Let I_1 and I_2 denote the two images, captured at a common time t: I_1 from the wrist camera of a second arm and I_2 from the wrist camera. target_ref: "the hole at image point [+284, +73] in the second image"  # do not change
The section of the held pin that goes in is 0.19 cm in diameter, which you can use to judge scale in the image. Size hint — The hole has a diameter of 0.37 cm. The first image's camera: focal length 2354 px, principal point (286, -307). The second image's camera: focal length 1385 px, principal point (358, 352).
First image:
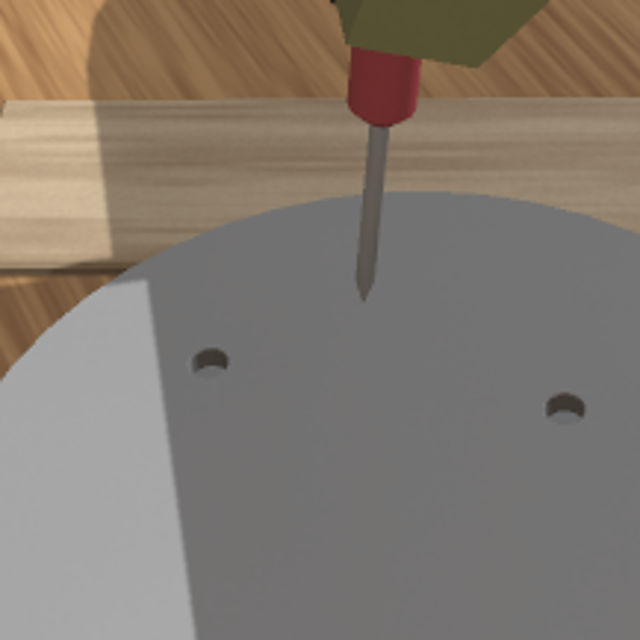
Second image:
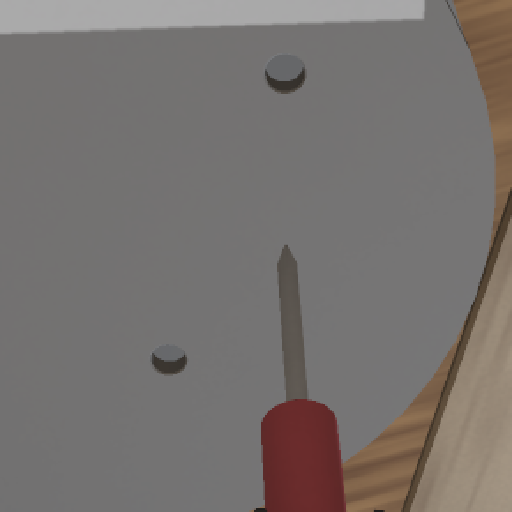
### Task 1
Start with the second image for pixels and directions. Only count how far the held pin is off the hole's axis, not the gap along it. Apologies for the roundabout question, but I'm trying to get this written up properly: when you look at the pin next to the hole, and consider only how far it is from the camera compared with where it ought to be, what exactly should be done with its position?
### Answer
Move it closer to the camera
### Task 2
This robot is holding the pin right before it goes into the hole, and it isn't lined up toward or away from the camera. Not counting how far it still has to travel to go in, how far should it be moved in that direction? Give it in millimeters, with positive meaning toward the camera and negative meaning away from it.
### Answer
+15.7 mm
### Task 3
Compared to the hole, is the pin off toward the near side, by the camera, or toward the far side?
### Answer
Toward the far side, 15.7 mm.
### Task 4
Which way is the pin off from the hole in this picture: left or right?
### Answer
left
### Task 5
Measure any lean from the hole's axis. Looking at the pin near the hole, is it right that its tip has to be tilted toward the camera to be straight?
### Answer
No
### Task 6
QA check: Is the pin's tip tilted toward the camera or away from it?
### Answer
The tip is tilted 8° toward the camera.
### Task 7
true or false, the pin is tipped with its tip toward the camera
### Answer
true
